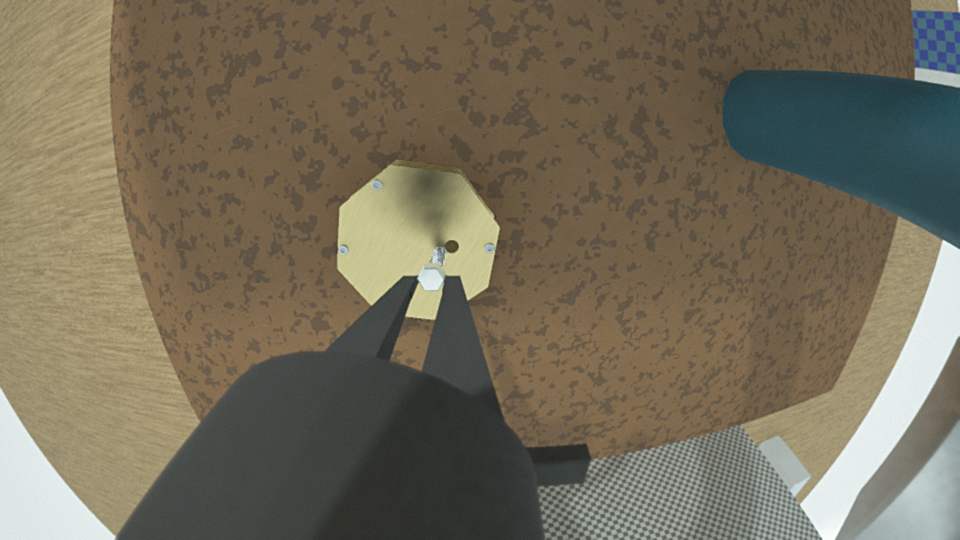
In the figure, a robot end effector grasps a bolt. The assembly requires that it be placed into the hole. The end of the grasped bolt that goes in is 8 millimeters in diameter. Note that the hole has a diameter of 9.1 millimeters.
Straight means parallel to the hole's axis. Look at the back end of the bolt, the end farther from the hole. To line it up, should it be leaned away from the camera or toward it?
Away
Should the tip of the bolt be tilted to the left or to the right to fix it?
The tip should be tilted to the left.
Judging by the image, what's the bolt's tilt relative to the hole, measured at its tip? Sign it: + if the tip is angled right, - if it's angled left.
5.3°
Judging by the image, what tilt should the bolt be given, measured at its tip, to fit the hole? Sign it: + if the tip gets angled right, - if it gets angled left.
-5.3°
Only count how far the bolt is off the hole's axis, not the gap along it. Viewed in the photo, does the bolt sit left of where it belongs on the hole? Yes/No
Yes
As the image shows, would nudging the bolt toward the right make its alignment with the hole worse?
No
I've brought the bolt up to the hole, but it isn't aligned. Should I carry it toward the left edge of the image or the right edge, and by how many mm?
The right edge, 7.3 mm
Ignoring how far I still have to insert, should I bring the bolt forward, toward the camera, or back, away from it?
I should bring it forward.
